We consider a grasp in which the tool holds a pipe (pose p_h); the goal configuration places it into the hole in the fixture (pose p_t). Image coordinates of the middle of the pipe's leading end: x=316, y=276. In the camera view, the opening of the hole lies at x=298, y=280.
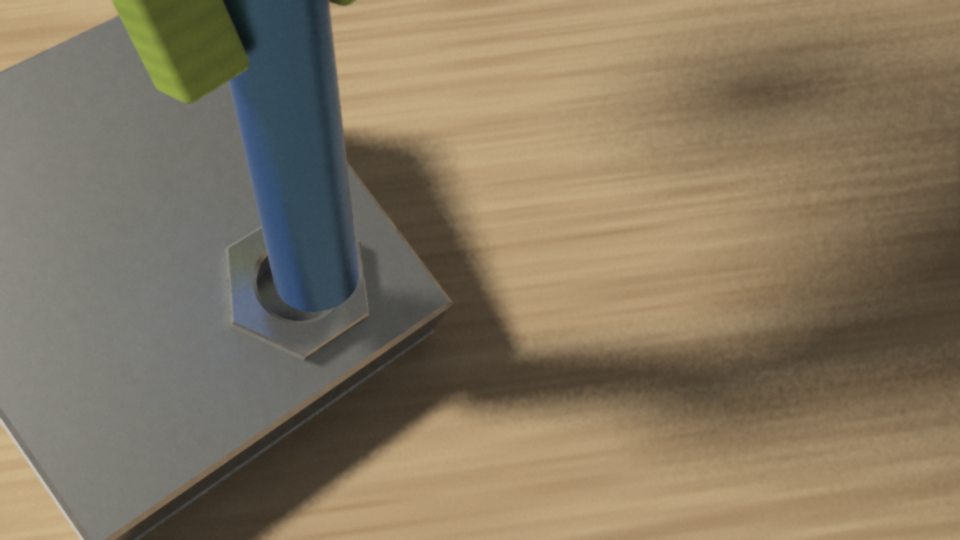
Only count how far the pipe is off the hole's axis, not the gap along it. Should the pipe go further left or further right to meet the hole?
left
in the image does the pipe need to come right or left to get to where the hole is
left
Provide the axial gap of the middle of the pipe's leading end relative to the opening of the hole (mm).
11.3 mm
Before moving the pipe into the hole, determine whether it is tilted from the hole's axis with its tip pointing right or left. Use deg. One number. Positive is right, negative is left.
17.1
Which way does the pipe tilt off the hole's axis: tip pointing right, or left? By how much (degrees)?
right, 17.1°
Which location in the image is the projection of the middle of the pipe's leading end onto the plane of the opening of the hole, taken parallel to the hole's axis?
x=308, y=295
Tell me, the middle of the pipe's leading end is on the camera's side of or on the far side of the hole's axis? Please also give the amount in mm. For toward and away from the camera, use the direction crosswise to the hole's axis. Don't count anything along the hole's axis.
camera's side, 1.9 mm
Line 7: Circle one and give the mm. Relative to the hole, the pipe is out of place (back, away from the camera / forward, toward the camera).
Forward, toward the camera, 1.9 mm
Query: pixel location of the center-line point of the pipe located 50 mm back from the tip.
x=283, y=75
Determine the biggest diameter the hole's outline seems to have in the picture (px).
82 px
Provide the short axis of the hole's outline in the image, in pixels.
76 px
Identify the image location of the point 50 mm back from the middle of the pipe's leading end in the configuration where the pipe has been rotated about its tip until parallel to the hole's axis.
x=363, y=161
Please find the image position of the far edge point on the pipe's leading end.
x=331, y=243
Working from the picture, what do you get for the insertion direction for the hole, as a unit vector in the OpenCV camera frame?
[-0.27, 0.32, 0.91]
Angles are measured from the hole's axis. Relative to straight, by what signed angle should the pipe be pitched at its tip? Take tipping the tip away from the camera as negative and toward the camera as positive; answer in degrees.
-11.5°
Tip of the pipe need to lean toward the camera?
No
